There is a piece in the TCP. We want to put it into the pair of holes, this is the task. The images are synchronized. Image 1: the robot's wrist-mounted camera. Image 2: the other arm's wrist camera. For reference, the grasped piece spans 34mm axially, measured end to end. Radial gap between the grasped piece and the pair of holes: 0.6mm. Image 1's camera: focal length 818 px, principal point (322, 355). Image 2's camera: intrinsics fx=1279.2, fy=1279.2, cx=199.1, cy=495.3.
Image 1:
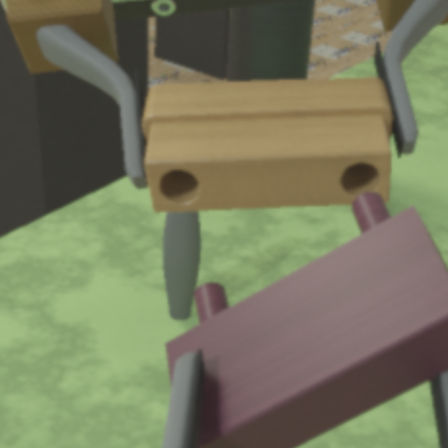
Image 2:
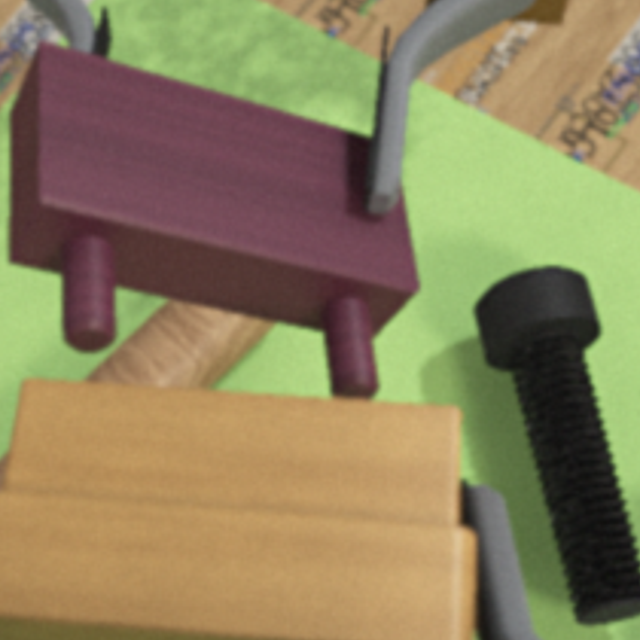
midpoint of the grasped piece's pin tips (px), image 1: (286, 248)
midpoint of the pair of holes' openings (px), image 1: (270, 183)
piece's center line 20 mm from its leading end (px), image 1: (312, 333)
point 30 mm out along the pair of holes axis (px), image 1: (273, 301)
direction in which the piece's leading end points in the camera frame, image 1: [-0.23, -0.72, 0.65]
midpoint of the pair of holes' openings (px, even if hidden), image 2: (239, 415)
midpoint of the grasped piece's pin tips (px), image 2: (228, 369)
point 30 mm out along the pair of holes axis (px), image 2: (266, 162)
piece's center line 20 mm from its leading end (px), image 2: (215, 218)
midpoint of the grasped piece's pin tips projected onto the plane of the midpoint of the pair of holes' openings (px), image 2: (220, 446)
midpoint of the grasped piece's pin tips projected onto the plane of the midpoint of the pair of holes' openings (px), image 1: (284, 217)
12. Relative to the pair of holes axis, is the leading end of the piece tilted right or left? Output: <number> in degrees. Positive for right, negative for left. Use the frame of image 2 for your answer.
9
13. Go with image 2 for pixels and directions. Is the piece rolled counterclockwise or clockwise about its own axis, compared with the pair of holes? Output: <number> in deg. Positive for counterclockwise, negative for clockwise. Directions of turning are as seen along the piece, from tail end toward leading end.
27
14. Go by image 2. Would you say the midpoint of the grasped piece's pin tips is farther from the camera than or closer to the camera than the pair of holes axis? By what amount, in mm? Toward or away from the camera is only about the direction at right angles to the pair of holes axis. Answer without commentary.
7 mm farther
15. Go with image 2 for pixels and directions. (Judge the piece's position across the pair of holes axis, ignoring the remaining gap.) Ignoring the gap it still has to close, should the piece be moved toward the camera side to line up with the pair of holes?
Yes
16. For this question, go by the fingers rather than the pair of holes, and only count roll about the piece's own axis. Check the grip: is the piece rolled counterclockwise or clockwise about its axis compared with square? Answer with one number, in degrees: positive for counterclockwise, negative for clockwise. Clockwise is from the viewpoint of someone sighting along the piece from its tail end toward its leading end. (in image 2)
27
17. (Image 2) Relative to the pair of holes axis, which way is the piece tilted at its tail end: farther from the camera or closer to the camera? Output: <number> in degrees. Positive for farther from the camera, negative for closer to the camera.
4
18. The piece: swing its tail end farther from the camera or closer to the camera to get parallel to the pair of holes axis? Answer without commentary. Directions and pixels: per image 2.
closer
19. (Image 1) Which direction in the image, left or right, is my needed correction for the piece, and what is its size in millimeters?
Left, 2 mm
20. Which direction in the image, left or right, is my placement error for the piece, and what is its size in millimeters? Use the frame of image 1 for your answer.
Right, 2 mm
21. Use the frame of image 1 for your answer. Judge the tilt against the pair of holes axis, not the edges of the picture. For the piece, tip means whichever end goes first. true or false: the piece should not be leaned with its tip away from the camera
false
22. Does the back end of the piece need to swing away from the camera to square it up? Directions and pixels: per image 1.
No
